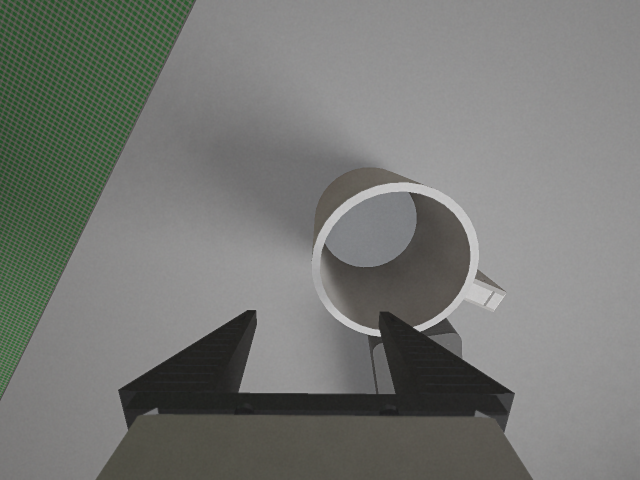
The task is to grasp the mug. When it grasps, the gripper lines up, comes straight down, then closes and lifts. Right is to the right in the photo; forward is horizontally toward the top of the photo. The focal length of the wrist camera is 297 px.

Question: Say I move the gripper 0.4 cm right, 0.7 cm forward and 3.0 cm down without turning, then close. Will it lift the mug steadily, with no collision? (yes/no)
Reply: yes

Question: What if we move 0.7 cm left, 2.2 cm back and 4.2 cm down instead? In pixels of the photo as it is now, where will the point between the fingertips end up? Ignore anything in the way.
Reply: [306, 310]

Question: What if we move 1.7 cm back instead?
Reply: [317, 351]

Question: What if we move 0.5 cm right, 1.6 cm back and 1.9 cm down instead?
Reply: [327, 324]

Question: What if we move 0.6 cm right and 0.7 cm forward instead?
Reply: [332, 303]
